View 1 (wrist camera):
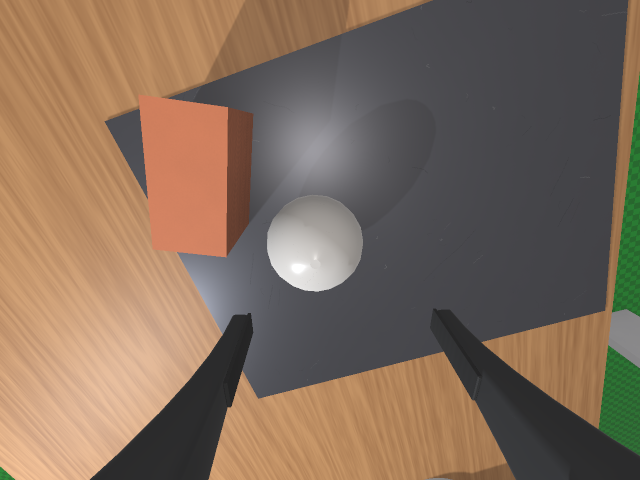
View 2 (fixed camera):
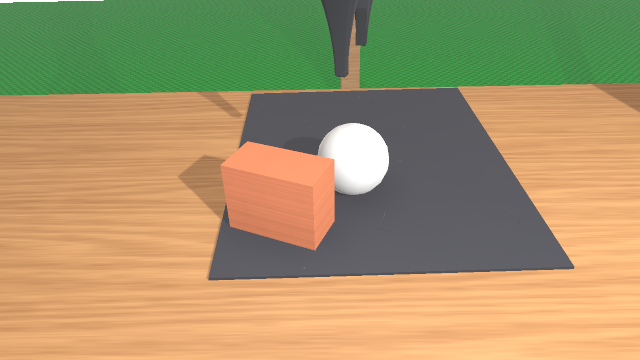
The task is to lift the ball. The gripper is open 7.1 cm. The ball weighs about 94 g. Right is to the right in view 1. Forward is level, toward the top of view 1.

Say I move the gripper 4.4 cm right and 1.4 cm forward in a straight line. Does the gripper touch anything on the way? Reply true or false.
false
